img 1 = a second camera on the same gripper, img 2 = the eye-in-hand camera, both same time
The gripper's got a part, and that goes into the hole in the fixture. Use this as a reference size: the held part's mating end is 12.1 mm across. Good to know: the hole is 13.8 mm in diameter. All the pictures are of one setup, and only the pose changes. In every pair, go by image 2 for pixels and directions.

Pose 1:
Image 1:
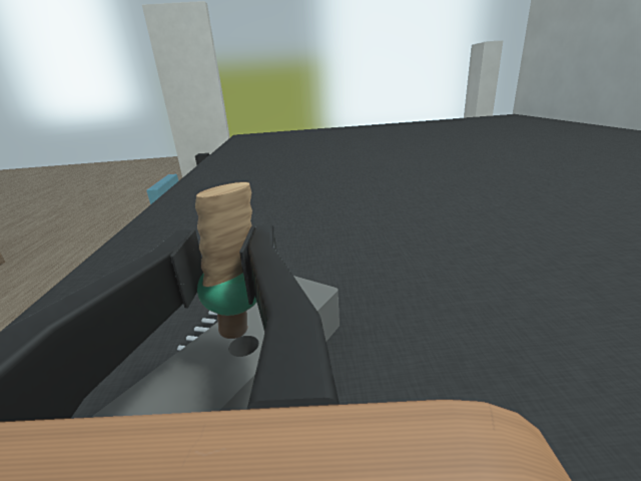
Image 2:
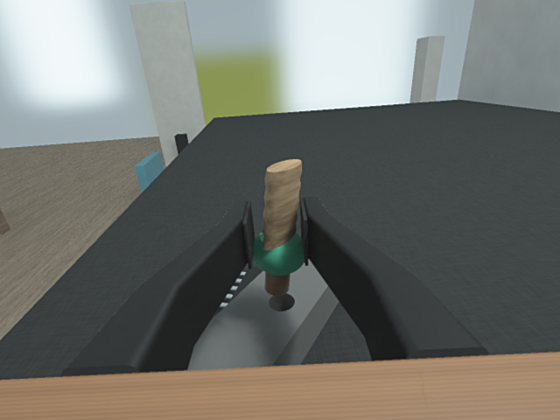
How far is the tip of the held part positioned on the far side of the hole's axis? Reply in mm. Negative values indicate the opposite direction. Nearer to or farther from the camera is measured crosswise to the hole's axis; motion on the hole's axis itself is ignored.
-4.4

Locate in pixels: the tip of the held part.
(276, 287)

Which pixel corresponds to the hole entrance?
(281, 301)

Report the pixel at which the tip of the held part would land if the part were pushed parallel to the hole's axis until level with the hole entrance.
(278, 308)

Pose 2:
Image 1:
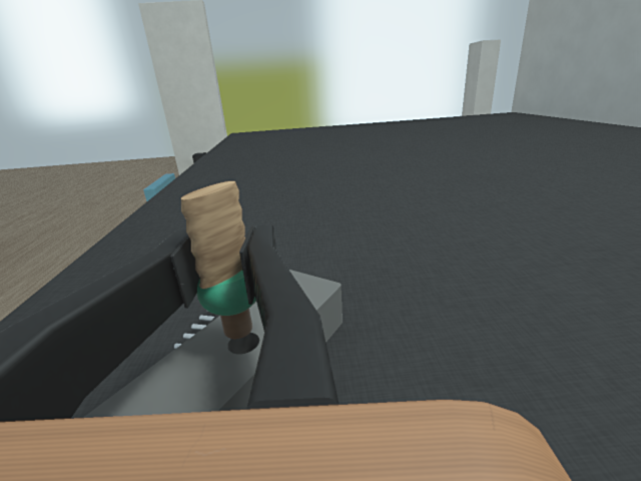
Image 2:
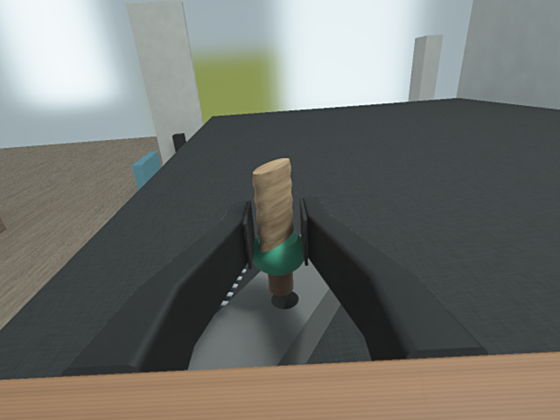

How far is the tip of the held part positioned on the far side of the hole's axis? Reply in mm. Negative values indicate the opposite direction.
0.9

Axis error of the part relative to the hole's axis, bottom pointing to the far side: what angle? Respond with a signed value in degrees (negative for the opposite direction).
0

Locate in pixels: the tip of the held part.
(281, 288)

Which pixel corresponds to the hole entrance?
(285, 299)

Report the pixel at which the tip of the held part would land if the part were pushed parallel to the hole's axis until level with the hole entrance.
(282, 298)
